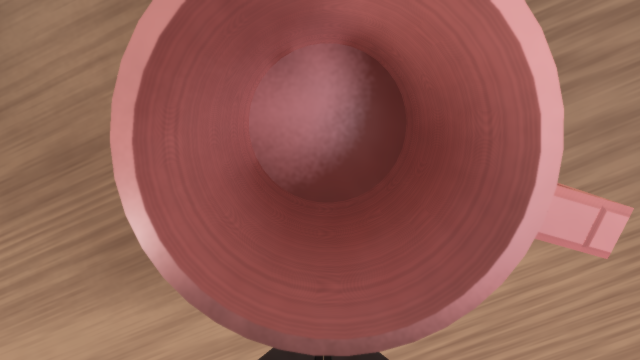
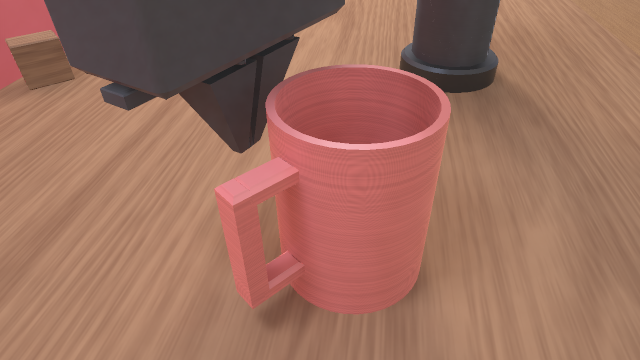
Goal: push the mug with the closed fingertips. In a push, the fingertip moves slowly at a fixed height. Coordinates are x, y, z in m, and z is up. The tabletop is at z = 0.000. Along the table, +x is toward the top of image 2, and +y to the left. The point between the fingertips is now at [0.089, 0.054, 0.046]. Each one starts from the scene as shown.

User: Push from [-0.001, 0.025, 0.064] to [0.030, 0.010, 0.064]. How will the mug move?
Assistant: It slides along with almost no turn.

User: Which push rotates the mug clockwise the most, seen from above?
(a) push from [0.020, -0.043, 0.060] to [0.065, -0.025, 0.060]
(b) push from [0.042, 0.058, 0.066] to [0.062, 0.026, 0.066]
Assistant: (b)

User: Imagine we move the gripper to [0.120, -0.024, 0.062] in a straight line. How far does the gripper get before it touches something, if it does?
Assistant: About 0.028 m
